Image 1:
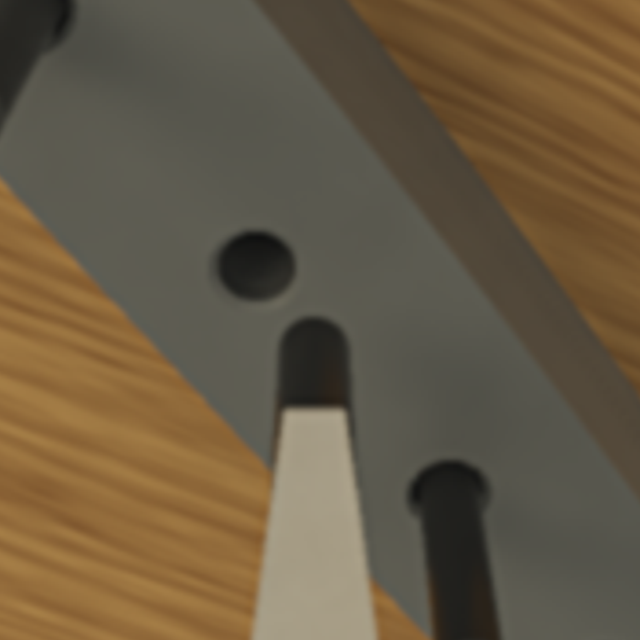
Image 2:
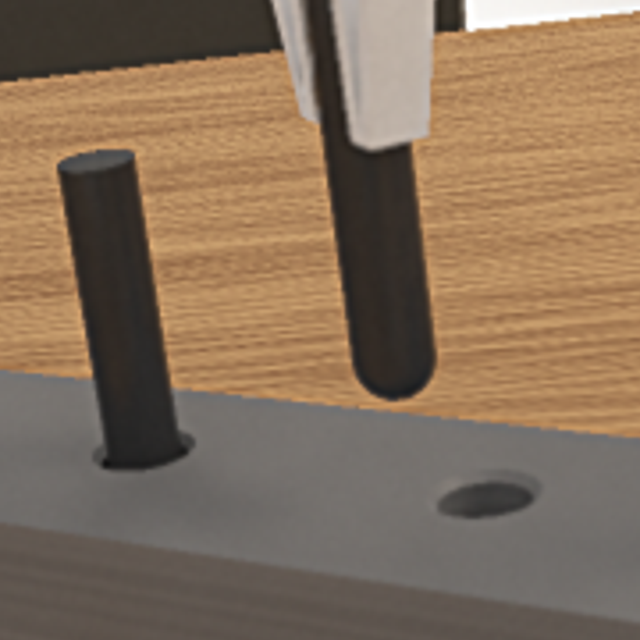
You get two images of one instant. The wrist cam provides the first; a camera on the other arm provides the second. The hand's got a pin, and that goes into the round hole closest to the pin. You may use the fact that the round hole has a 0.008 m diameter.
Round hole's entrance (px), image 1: (256, 271)
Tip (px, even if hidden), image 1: (314, 333)
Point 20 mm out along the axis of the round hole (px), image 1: (247, 378)
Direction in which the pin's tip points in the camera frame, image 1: [0.00, -0.56, 0.83]
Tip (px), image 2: (399, 397)
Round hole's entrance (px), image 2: (484, 493)
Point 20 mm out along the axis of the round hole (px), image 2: (460, 261)
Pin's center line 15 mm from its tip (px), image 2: (376, 217)
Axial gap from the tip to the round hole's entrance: 0.95 cm
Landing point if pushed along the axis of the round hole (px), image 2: (411, 504)
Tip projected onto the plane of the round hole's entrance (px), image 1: (314, 285)
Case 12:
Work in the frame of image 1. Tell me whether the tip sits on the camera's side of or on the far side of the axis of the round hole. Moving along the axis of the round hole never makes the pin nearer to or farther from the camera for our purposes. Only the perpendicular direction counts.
Far side
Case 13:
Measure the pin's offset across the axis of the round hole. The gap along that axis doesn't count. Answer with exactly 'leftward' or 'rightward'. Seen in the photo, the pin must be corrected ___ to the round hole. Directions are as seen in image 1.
leftward
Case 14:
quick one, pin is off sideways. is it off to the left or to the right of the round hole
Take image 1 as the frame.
to the right
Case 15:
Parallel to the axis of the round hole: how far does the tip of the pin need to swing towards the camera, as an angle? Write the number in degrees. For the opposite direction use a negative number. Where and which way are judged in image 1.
-1
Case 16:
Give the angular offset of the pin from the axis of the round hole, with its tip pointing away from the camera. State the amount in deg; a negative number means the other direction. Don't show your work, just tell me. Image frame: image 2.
-1
